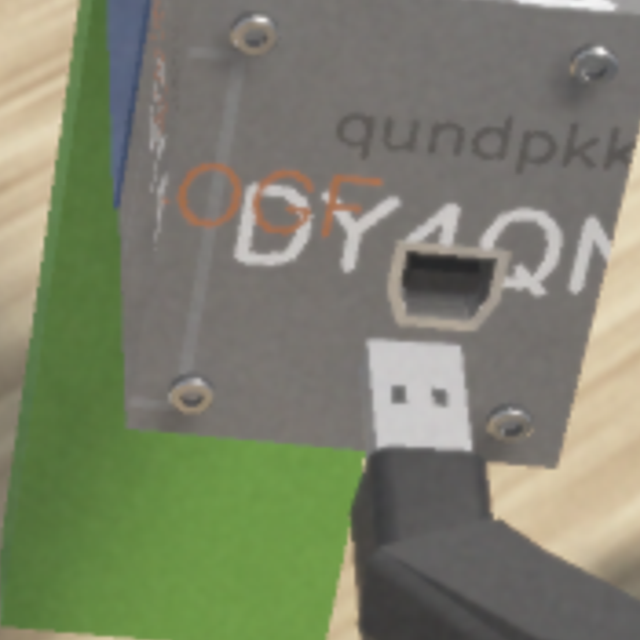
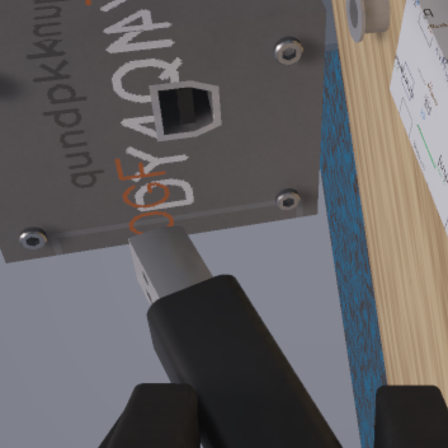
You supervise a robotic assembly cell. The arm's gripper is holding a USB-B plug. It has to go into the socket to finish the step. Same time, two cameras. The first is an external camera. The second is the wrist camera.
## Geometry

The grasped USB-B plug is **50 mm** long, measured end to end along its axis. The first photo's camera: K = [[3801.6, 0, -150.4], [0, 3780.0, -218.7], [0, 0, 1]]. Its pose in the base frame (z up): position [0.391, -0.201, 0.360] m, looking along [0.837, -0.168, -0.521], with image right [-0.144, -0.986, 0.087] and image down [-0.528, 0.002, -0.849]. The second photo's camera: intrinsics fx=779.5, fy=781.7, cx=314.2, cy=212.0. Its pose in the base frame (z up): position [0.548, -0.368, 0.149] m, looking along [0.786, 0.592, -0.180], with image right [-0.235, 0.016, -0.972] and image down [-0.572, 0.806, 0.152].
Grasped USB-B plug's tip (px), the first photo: (406, 364)
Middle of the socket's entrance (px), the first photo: (445, 286)
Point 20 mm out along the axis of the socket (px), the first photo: (466, 431)
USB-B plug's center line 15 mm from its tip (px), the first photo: (420, 513)
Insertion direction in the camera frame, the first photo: [0.04, -0.52, 0.85]
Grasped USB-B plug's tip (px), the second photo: (158, 248)
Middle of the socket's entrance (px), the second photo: (187, 110)
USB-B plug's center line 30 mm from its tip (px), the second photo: (257, 425)
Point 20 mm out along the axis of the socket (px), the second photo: (206, 207)
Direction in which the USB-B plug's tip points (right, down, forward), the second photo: [-0.49, -0.62, 0.62]
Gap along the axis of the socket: 0.0201 m
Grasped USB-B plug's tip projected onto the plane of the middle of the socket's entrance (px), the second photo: (144, 149)
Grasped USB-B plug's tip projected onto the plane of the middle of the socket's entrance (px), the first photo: (387, 220)
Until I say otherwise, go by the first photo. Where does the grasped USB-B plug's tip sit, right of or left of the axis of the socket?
Left
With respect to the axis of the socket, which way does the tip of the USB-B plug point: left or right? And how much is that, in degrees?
Right, 2 deg
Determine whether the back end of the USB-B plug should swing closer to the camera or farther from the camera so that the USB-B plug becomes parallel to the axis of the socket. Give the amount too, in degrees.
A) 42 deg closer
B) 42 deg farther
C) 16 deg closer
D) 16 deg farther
C
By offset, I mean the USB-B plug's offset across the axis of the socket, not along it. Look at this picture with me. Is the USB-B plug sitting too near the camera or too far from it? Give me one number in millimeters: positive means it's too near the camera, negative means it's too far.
+8.4 mm
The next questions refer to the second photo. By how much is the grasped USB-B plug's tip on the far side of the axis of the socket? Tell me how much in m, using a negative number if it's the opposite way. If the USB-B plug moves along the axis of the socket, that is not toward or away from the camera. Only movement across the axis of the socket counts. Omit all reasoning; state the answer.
0.0063
